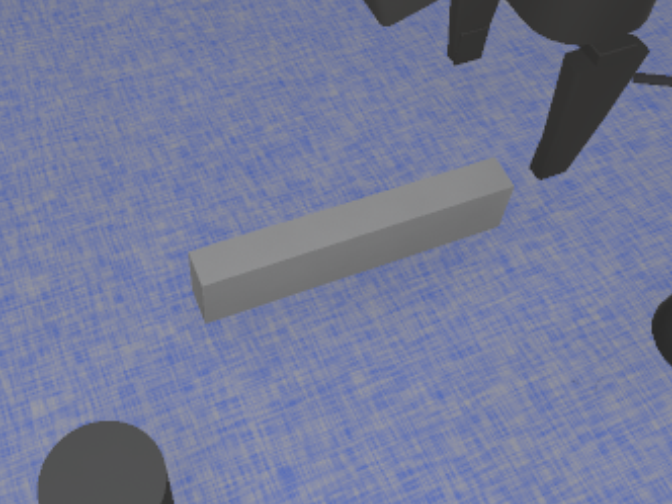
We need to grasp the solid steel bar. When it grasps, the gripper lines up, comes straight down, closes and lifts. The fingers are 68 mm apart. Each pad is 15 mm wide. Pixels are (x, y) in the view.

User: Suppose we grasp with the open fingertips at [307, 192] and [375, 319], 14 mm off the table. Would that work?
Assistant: Yes
